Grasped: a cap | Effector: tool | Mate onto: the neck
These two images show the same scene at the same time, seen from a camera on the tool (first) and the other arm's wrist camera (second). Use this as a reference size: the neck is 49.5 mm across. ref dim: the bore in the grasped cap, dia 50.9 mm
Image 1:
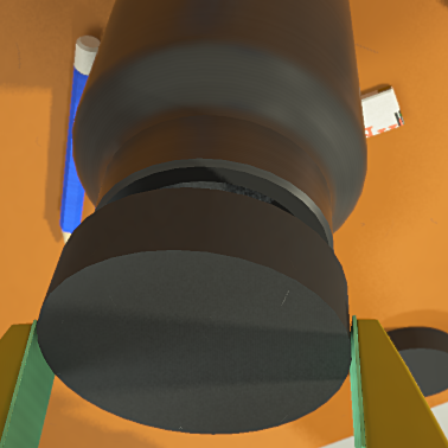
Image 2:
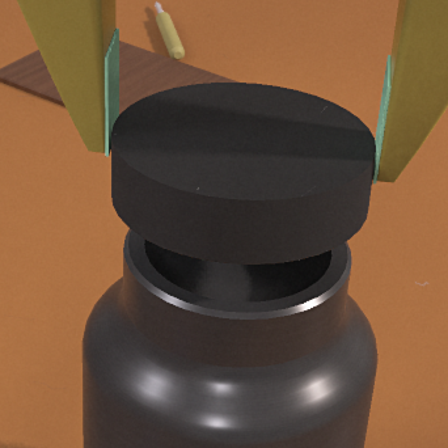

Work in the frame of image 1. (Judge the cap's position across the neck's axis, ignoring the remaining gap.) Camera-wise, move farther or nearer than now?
Farther
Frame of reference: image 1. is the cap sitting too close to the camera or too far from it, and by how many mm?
too close to the camera, 1.2 mm
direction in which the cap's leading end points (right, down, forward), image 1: [0.01, -0.74, 0.67]
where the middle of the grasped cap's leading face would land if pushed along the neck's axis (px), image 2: (236,242)
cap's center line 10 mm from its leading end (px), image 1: (199,339)
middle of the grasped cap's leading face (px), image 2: (240,196)
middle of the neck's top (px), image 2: (238,245)
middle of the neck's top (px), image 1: (213,256)
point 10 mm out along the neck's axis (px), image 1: (209,294)
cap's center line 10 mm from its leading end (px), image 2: (243,154)
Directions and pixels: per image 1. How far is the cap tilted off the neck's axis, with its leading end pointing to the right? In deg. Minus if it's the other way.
1
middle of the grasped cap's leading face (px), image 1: (205,297)
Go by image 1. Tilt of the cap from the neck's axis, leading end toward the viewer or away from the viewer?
away
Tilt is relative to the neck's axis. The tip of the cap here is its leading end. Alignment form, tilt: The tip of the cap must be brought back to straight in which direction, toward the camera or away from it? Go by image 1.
The tip must be brought back 3° toward the camera.
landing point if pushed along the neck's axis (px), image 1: (210,252)
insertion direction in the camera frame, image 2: [-0.07, 0.83, 0.55]
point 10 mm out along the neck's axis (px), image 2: (241,206)
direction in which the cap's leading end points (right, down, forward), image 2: [-0.06, 0.86, 0.50]
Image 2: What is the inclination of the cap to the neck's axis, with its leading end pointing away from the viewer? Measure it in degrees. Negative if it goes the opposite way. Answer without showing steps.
-3
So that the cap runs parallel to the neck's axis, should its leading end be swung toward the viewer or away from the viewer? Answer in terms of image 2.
away
